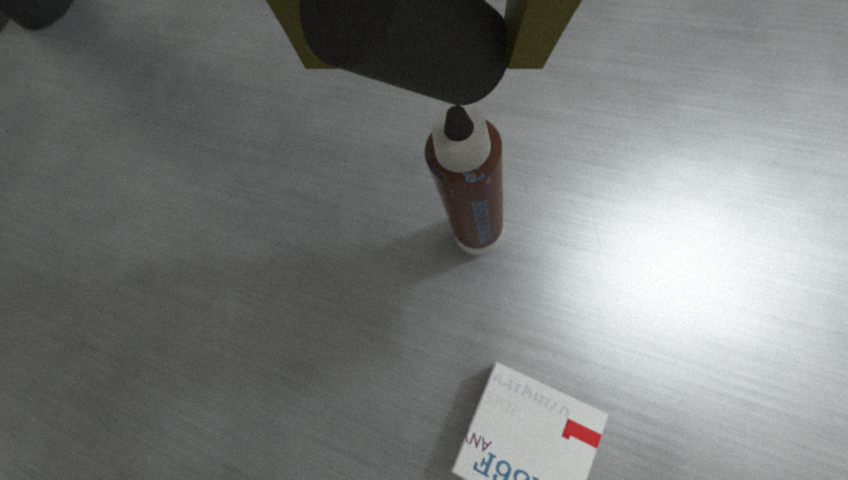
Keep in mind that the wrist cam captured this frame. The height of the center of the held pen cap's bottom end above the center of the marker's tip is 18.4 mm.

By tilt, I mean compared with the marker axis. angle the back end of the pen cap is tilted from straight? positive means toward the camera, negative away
+20°
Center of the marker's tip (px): (455, 113)
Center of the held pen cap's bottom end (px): (466, 56)
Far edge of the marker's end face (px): (454, 105)
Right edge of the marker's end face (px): (465, 111)
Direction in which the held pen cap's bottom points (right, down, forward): [0.57, -0.11, 0.81]
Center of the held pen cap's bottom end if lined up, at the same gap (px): (445, 60)
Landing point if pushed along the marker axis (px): (473, 110)
